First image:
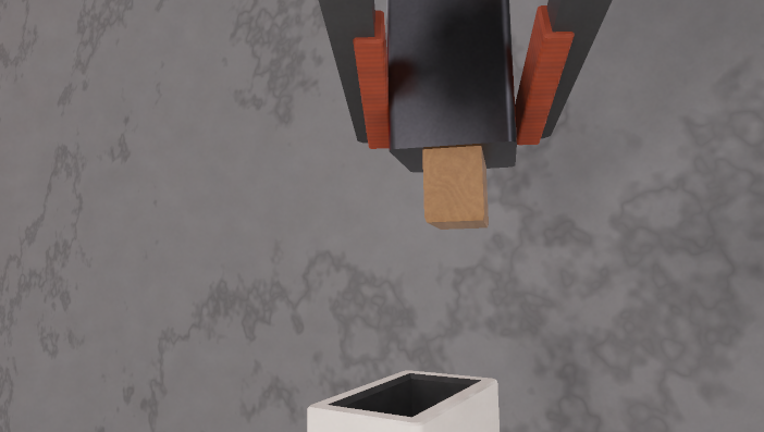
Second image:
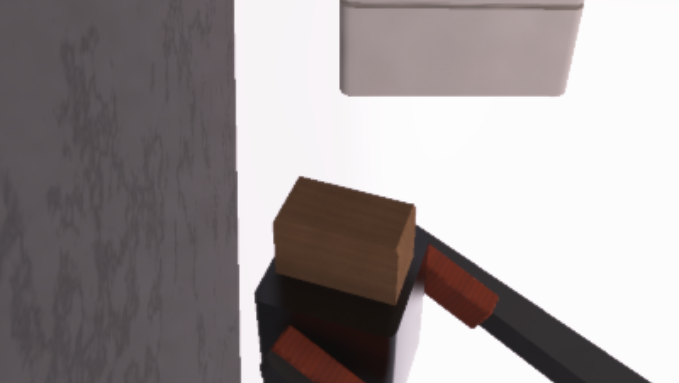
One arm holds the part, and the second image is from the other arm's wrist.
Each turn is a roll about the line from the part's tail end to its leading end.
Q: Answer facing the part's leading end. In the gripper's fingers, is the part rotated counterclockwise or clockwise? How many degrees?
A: Counterclockwise, 10 degrees
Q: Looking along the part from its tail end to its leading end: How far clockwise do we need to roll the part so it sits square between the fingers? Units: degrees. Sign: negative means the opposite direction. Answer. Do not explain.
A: -10
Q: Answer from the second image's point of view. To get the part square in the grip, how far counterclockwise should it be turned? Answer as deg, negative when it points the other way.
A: -10
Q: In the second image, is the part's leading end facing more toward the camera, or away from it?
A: Toward
